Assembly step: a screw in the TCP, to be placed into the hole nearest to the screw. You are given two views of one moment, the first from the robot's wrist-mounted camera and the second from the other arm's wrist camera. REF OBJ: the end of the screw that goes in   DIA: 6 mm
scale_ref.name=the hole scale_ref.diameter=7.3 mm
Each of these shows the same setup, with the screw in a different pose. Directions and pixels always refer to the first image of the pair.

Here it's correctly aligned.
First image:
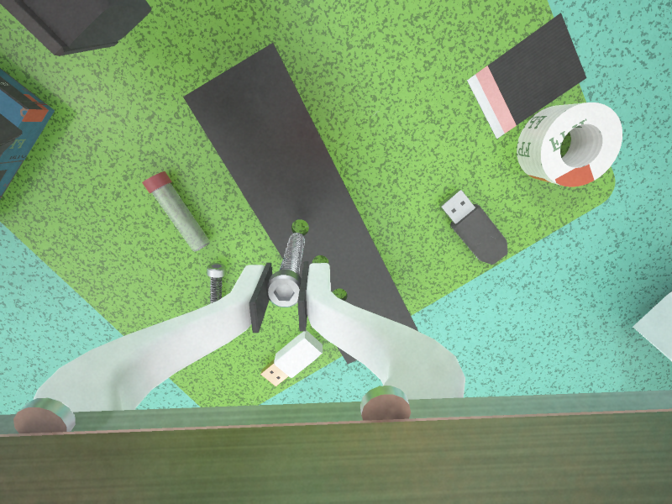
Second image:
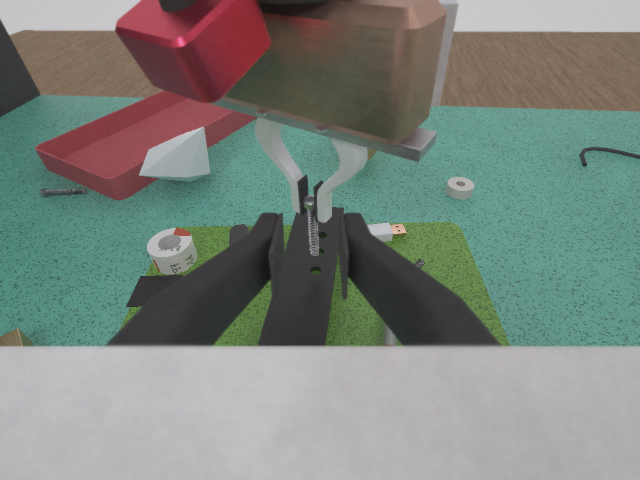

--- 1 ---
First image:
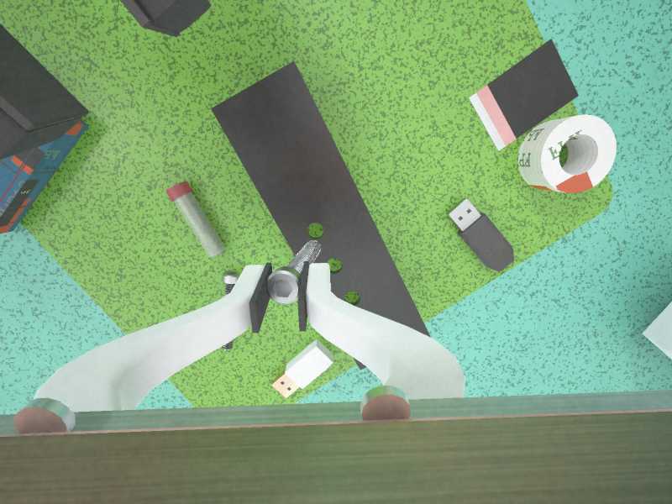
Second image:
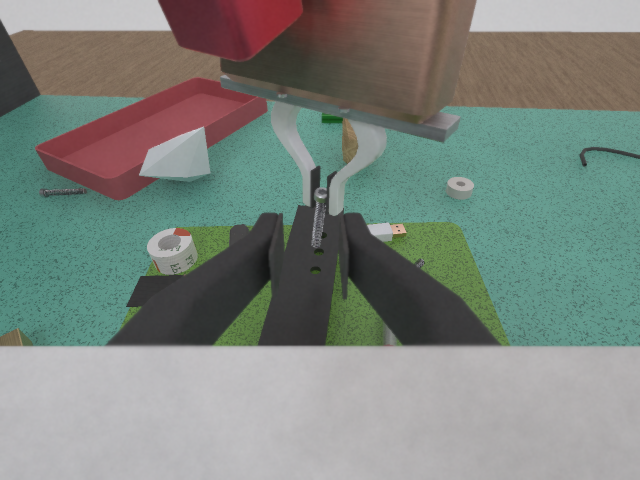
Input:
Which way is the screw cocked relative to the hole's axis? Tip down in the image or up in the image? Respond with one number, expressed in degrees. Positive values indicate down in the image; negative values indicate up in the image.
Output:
-1
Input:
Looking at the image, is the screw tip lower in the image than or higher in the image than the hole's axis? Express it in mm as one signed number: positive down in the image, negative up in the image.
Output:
2
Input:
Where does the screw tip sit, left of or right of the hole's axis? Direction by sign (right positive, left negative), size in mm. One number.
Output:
0
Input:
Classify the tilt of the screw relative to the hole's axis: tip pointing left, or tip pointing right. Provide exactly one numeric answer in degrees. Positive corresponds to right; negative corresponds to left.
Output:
8
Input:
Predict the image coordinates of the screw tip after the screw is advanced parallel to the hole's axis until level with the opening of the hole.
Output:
(315, 235)

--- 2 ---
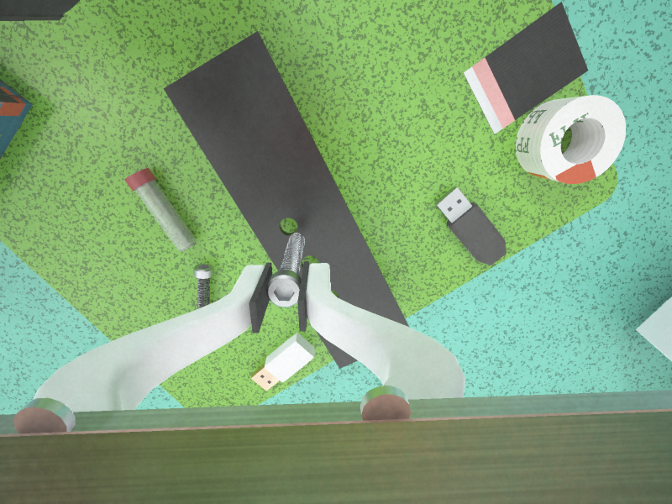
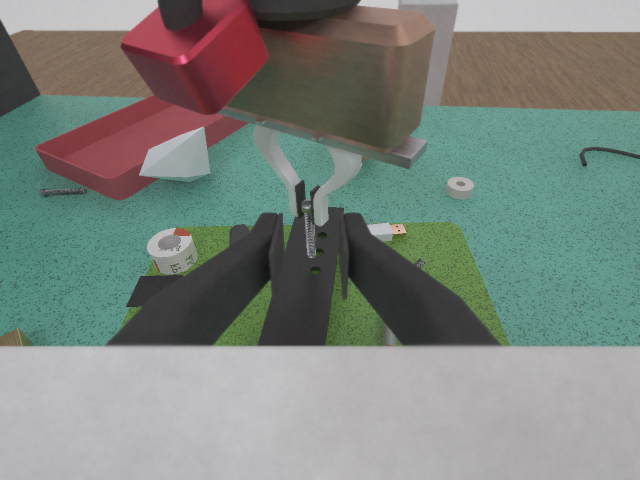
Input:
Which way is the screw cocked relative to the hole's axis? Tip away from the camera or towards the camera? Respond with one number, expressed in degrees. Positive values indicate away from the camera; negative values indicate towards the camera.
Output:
0
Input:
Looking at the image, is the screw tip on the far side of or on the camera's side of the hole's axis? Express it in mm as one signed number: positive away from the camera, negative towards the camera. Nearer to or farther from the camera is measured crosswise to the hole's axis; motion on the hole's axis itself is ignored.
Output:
1
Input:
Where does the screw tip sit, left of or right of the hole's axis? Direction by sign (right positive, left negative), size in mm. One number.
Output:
5
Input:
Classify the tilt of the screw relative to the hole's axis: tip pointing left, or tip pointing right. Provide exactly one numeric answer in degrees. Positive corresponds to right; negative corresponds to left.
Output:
0
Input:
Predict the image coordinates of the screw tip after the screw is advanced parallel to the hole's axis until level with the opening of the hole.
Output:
(299, 232)

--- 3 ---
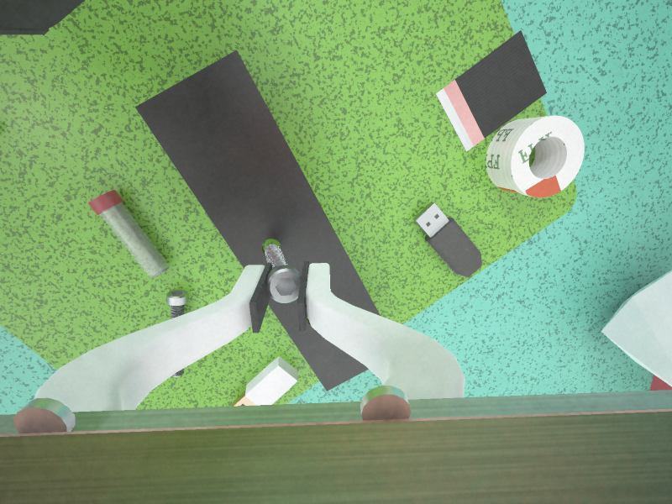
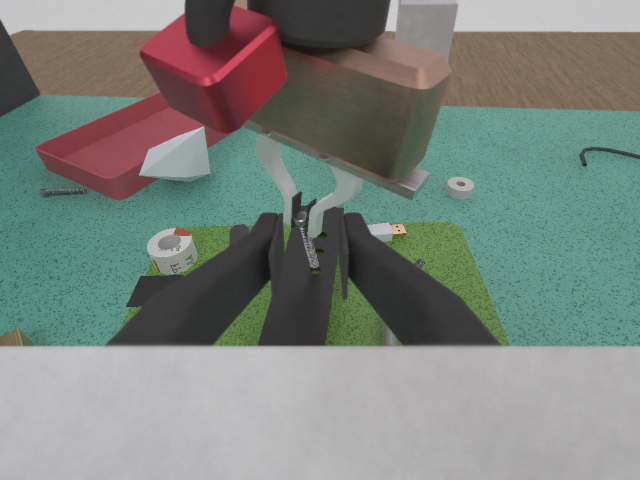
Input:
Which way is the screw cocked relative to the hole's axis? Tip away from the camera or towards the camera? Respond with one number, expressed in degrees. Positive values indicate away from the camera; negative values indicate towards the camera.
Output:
6
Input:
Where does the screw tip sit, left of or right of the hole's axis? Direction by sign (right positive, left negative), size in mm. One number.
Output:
1
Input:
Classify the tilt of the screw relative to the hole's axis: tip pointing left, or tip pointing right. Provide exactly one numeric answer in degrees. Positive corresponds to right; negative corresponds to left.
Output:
-6
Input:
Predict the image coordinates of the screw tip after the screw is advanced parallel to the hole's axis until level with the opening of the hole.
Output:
(273, 248)
